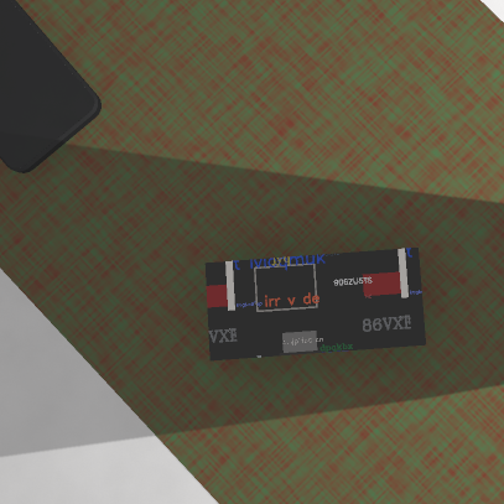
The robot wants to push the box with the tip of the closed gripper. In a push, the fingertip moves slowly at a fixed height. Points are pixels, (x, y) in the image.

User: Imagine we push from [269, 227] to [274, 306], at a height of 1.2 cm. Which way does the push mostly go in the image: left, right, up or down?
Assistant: down

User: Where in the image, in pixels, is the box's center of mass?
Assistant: [317, 303]

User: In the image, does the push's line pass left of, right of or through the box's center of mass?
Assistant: Left of it

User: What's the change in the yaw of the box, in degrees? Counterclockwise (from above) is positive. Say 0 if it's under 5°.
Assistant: 30
